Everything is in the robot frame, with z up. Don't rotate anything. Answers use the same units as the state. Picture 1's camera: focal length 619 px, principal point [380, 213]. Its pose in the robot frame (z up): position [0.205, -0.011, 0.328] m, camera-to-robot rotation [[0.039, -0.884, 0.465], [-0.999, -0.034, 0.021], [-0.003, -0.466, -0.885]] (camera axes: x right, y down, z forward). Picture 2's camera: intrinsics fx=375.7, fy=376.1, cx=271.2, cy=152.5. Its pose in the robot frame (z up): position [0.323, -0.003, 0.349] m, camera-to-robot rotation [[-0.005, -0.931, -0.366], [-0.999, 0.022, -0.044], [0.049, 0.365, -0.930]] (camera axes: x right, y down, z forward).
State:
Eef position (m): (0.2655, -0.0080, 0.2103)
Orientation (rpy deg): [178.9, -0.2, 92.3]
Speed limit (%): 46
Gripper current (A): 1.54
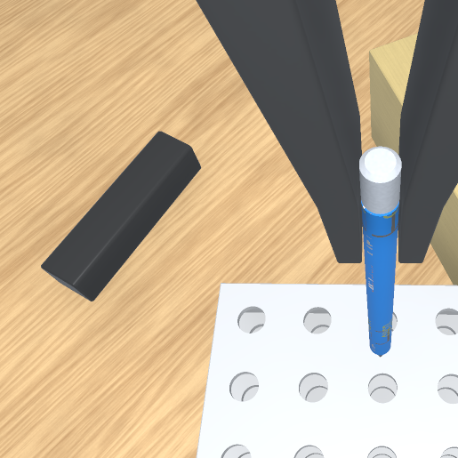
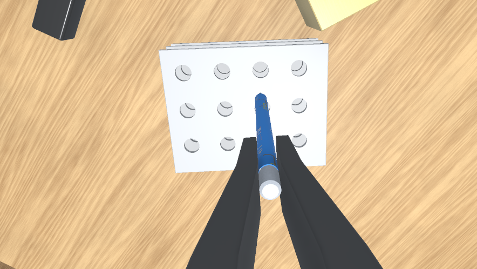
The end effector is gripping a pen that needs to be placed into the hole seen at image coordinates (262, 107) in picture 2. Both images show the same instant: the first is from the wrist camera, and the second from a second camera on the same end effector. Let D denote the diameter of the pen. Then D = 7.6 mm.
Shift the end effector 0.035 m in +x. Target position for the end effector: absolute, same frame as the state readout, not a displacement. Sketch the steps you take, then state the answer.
Now at (0.2655, -0.0080, 0.2103)
Move by (0.0350, 0.0000, 0.0000)
x: 0.2655 + 0.0350 = 0.3005
y: -0.0080 + 0.0000 = -0.0080
z: 0.2103 + 0.0000 = 0.2103
So: (0.3005, -0.0080, 0.2103)
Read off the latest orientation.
[178.9, -0.2, 92.3]
